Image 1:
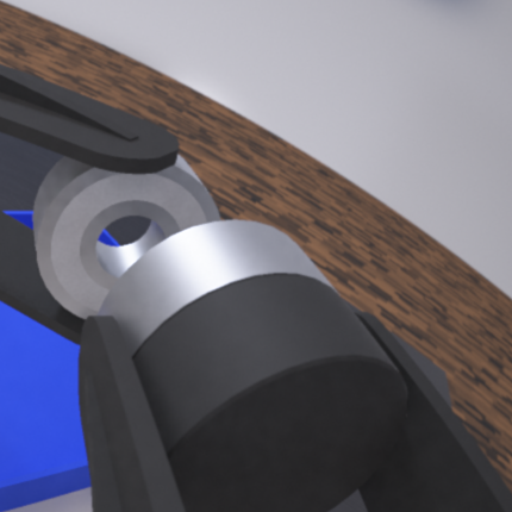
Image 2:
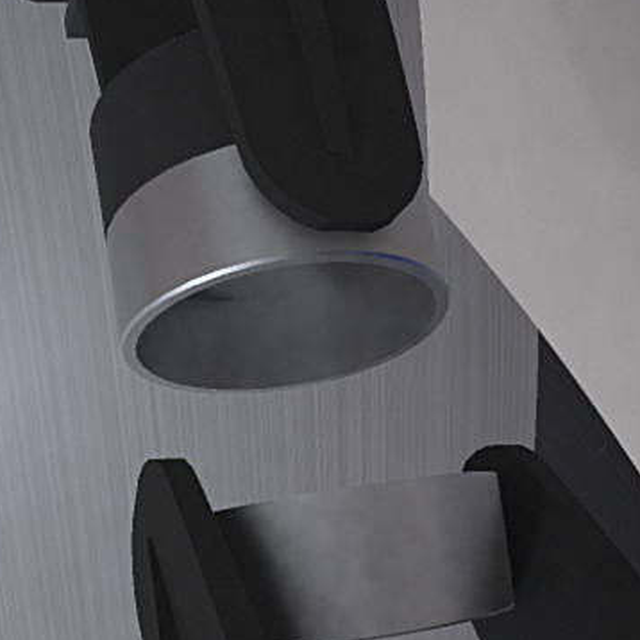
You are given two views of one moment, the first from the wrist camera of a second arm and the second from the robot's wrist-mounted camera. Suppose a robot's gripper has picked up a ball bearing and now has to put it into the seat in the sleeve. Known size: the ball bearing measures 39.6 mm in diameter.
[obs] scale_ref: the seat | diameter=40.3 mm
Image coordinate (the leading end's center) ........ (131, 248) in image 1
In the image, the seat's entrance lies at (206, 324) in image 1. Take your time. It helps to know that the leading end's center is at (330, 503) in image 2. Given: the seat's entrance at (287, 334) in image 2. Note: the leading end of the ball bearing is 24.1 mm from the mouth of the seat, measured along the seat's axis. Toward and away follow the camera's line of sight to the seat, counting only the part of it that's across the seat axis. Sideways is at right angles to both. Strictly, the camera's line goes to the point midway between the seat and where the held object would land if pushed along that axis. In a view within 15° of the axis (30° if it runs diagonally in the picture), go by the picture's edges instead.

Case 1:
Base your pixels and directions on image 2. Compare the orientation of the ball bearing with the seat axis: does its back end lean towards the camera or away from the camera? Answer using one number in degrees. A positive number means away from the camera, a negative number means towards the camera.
+8
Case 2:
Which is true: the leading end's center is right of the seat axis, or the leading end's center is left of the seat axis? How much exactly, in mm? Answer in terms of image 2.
2 mm right
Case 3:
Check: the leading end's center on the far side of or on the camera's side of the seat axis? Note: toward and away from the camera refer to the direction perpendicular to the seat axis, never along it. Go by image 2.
camera's side
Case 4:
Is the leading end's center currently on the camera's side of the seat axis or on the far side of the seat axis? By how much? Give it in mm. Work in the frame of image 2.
7 mm to the camera's side
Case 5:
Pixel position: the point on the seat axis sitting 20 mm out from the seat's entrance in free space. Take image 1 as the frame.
(170, 263)
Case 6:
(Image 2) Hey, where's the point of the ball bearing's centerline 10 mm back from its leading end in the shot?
(341, 590)
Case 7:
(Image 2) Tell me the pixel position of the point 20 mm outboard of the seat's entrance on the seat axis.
(312, 484)
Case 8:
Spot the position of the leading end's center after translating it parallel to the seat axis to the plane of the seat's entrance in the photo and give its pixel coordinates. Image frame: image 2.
(297, 309)
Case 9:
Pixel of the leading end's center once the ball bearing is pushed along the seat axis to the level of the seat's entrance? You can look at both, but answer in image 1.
(170, 320)
